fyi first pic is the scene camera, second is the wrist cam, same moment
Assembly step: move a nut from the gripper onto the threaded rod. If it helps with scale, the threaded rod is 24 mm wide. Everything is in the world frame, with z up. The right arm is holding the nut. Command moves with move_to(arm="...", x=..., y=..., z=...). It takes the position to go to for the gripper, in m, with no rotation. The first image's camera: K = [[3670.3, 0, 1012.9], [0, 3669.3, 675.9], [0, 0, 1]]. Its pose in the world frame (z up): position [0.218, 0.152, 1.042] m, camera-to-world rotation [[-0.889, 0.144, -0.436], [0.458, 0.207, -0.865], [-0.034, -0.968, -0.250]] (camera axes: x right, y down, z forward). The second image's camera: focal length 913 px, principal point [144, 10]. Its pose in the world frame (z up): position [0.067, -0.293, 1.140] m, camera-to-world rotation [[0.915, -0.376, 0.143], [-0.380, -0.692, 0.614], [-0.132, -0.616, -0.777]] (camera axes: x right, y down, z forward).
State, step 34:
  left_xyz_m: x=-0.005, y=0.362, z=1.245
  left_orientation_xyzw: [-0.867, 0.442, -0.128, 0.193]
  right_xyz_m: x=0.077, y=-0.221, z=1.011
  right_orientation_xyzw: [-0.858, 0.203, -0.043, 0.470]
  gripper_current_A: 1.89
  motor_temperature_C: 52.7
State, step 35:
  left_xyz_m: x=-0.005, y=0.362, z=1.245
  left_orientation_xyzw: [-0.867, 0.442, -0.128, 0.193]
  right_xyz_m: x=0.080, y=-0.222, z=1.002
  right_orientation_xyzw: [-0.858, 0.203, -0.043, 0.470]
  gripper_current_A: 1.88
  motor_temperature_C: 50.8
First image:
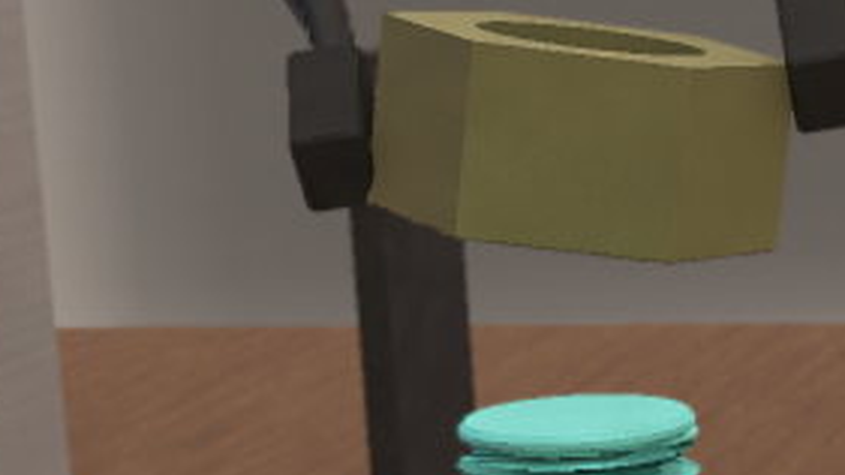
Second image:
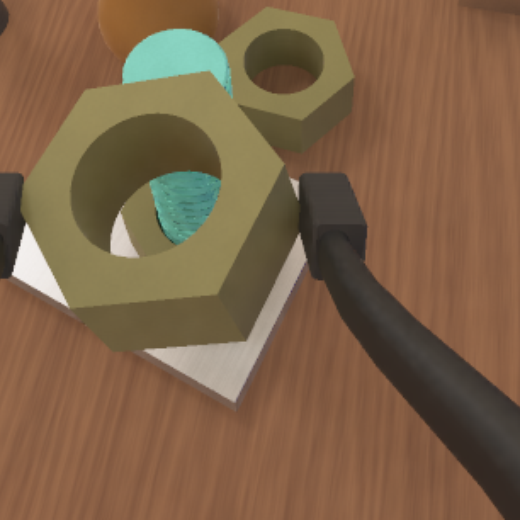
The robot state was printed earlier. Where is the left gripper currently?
x=-0.005, y=0.362, z=1.245
